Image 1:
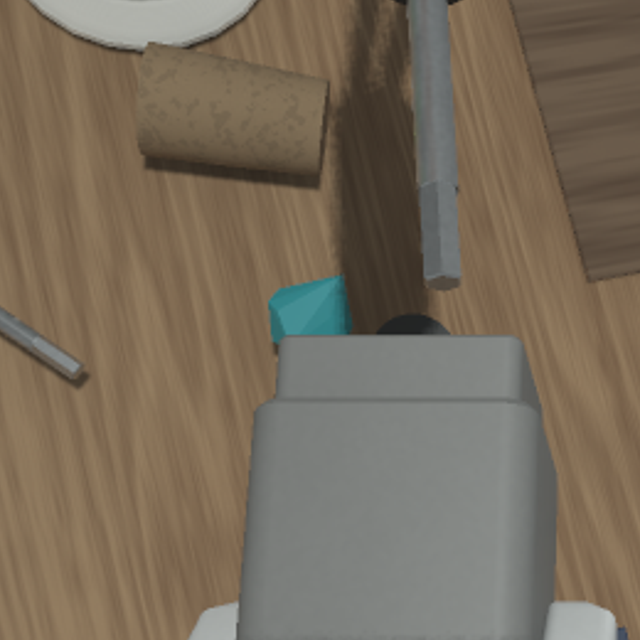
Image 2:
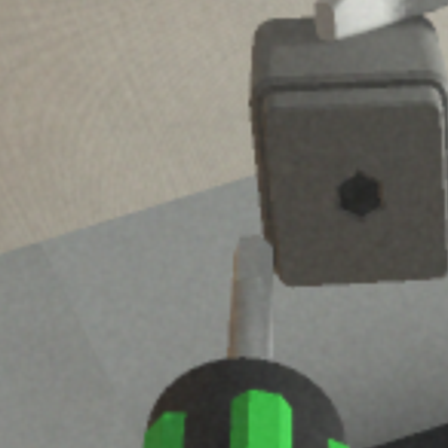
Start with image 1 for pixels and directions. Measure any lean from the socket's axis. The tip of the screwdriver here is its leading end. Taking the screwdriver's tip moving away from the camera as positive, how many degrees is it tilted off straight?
-2°
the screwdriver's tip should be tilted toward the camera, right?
no
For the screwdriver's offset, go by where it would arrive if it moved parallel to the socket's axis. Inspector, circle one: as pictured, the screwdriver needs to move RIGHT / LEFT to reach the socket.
Left
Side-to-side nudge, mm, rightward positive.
-2 mm
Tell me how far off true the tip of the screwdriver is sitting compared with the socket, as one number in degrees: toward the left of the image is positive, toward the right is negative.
-5°
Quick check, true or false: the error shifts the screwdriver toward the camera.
False
